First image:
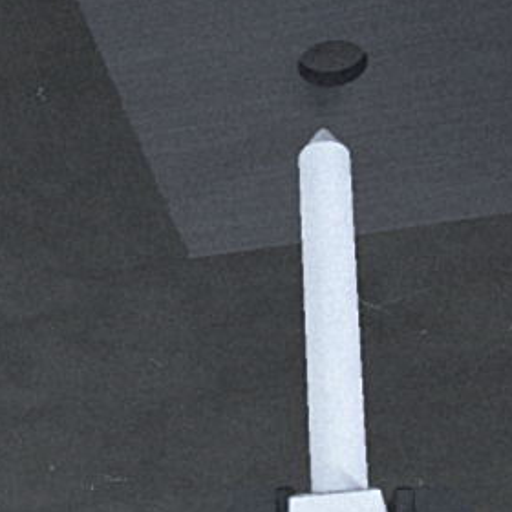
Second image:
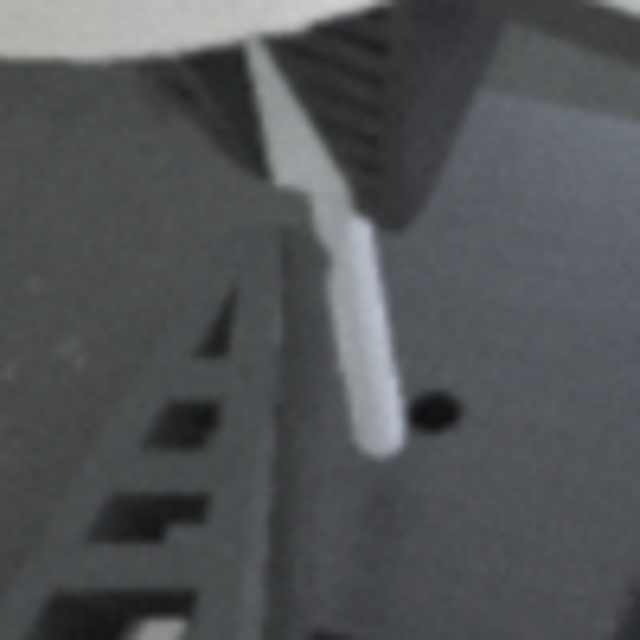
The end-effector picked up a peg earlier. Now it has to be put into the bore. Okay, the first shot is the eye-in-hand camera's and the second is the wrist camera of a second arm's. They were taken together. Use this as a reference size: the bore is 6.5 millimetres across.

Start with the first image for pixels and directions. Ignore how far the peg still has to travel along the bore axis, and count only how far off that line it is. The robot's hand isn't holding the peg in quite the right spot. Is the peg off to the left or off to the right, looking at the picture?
It's off to the left.
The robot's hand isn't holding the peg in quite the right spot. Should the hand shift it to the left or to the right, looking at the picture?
It should shift it to the right.
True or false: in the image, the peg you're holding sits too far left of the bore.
True
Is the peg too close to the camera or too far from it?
Too far
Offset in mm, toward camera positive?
-8.4 mm
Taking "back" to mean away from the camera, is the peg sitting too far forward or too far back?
too far back
